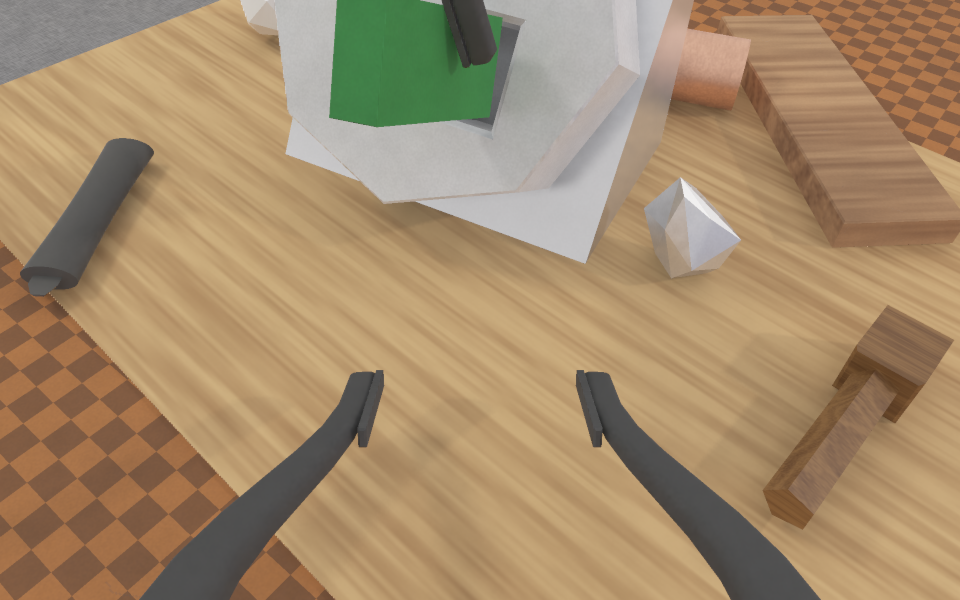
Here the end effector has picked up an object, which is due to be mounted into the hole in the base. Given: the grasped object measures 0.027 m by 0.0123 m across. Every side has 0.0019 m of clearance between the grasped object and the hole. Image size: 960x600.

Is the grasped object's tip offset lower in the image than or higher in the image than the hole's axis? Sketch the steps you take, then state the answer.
Leading end at (476, 65), hole at (478, 72)
Gap along the axis ≈ 6.4 mm
Pushed straight in, it lands at (485, 67)
Its miss has a component of 5.8 px toward the top of the picture
Scale that way ≈ 3.57 px/mm
Offset = 5.8 / 3.57 = 1.6 mm
=> higher

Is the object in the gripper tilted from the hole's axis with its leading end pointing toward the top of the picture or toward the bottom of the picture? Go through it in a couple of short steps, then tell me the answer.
Leading end at (476, 65)
50 mm back along its center line: (385, 59)
If it were straight, that would be at (390, 41)
The difference has a component of 19.4 px toward the bottom of the picture
At about 4.64 px/mm, that's 19.4 / 4.64 = 4.2 mm
Its back end leans asin(4.2 / 50) = 5° that way, so its leading end points toward the top of the picture
=> up

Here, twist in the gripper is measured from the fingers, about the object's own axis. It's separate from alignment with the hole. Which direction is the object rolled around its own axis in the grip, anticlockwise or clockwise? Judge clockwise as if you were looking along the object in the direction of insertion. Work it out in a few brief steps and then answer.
Across its leading end, its midline runs from (470, 113) to (482, 15)
Square in the fingers, that would run from (483, 113) to (469, 15)
So it's rolled about 17° clockwise
=> clockwise

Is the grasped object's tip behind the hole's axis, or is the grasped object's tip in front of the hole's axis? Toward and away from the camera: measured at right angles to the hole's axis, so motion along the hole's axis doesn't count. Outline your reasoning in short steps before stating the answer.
Leading end at (476, 65), hole at (478, 72)
Gap along the axis ≈ 6.4 mm
Pushed straight in, it lands at (485, 67)
Its miss has a component of 4.8 px toward the viewer
Scale that way ≈ 3.16 px/mm
Offset = 4.8 / 3.16 = 1.5 mm
=> in front

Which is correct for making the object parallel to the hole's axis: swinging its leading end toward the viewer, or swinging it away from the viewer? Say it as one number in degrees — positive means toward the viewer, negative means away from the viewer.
0

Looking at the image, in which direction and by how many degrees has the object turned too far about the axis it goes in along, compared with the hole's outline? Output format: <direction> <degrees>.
counterclockwise 7

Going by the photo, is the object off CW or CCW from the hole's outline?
It's off 7° CCW.
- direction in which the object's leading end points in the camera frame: [0.41, -0.25, 0.88]
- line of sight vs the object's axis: 24°
